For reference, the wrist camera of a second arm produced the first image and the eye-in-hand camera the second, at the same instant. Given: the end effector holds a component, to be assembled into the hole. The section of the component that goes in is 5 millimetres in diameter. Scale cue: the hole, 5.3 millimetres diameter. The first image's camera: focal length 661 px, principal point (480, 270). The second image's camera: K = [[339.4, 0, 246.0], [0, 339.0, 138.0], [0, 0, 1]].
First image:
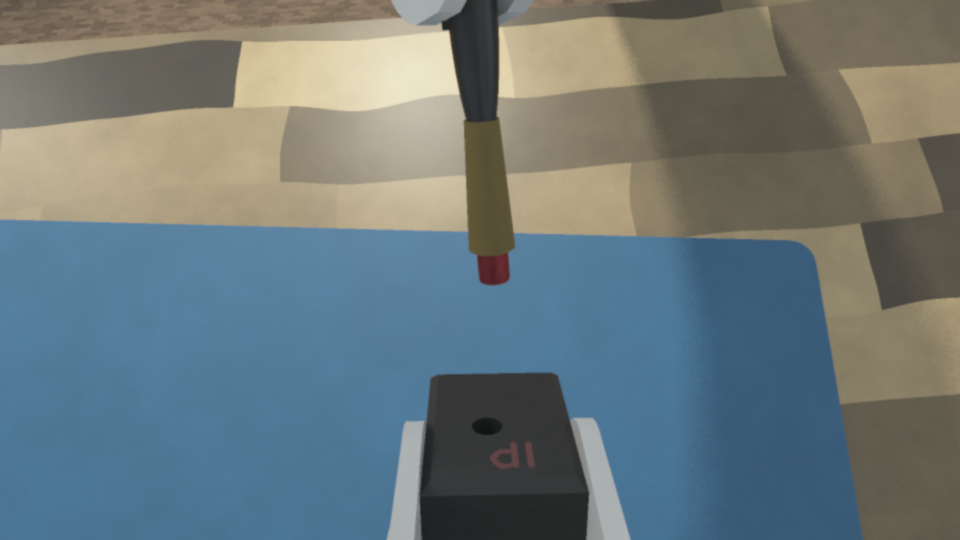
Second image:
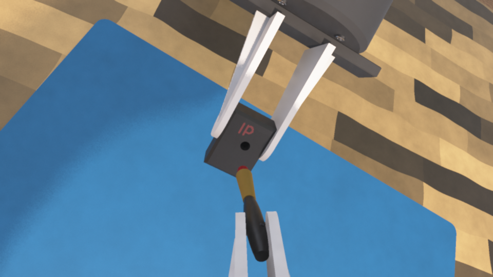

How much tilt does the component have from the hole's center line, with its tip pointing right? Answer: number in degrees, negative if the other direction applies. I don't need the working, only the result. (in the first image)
4.3
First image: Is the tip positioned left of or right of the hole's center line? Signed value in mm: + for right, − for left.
1.3
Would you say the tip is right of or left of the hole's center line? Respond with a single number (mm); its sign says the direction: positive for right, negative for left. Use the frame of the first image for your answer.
1.3
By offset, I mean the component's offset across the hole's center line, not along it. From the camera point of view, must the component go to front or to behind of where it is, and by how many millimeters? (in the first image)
To front, 1.3 mm
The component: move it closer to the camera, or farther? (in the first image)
Closer
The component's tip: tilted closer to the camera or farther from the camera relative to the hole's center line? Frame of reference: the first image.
Farther
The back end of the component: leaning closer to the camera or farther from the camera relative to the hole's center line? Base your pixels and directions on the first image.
Closer
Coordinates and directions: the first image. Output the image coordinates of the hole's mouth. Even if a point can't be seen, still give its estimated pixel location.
(487, 426)
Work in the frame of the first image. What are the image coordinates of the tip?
(494, 279)
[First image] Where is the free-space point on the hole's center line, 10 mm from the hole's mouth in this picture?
(486, 374)
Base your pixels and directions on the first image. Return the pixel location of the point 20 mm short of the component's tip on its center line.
(484, 154)
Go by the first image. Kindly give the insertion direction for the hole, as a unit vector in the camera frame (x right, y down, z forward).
[0.01, 0.94, 0.35]
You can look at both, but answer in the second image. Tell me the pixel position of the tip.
(242, 170)
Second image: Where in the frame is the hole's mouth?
(245, 146)
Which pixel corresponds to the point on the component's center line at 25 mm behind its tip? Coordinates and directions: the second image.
(249, 200)
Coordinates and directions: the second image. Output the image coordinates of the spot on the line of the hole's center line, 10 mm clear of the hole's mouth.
(245, 154)
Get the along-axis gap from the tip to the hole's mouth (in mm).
26.4
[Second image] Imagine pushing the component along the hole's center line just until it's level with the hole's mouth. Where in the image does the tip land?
(241, 146)
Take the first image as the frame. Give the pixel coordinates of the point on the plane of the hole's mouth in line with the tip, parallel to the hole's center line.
(494, 421)
